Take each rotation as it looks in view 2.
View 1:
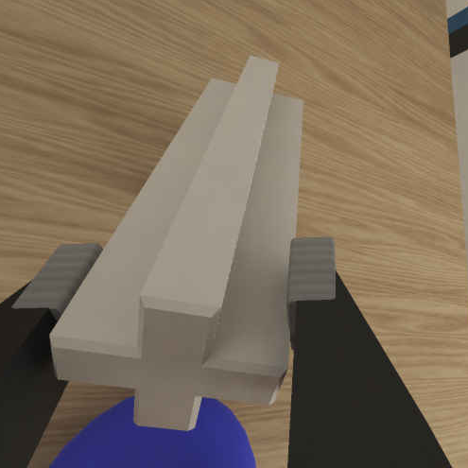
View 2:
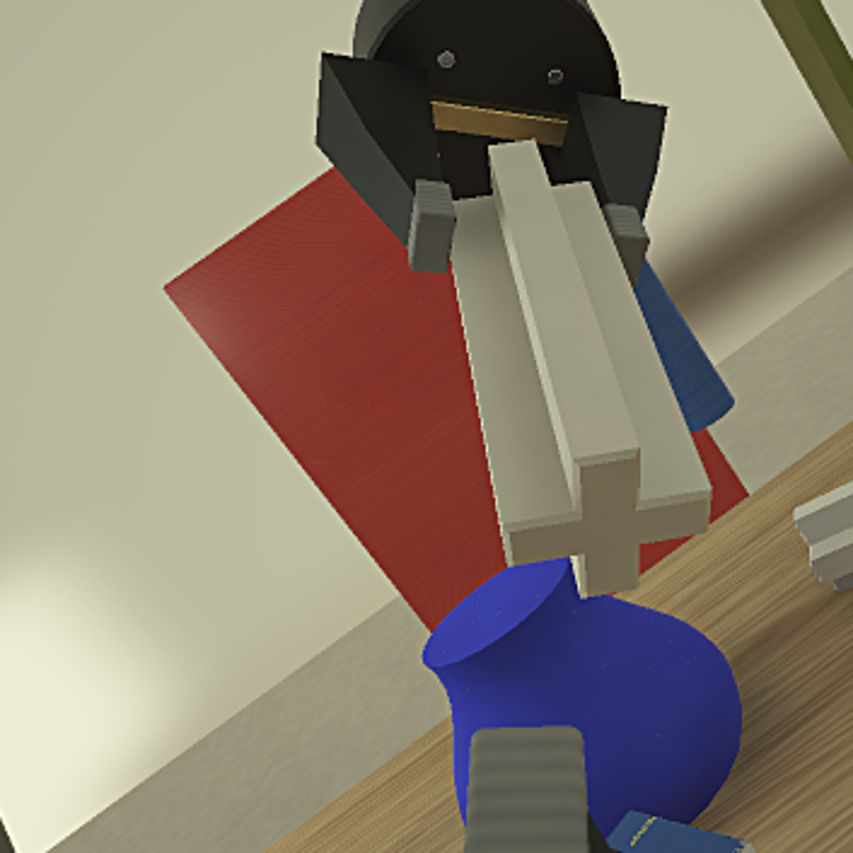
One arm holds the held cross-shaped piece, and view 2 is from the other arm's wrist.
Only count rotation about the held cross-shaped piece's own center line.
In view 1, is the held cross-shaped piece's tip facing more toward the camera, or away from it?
Away
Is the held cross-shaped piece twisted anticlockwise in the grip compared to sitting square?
Yes
